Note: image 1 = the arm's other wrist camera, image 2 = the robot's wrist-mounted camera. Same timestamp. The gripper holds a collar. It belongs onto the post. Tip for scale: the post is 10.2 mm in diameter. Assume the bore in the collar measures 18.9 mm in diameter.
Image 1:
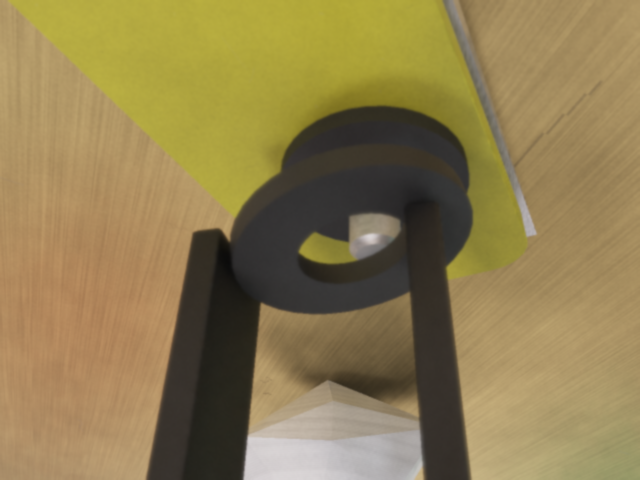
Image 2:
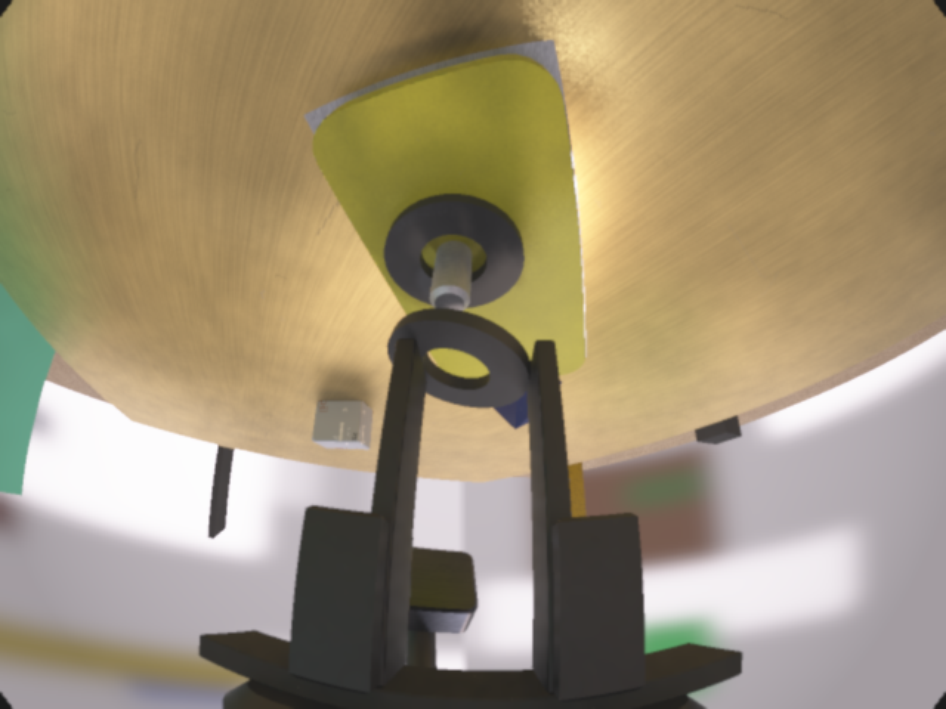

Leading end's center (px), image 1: (348, 230)
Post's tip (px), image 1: (375, 254)
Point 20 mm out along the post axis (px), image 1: (378, 350)
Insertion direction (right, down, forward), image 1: [0.03, -0.82, 0.57]
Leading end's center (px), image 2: (459, 357)
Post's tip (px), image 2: (449, 303)
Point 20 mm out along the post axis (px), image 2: (443, 371)
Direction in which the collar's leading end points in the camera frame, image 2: [0.24, -0.79, 0.57]
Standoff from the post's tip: 5.3 mm
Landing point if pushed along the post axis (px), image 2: (460, 342)
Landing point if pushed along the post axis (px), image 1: (348, 205)
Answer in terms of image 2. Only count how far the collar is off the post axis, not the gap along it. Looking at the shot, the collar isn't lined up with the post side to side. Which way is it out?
Right
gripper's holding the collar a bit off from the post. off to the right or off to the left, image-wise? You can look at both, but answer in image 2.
to the right
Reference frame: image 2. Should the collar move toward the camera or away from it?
toward
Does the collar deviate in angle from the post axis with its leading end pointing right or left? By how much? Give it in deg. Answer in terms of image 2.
12.5° right
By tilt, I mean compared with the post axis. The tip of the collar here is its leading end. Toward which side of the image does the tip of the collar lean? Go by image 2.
Right
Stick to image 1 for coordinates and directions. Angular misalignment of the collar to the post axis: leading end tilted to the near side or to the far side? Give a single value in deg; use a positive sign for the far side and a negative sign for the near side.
+0.8
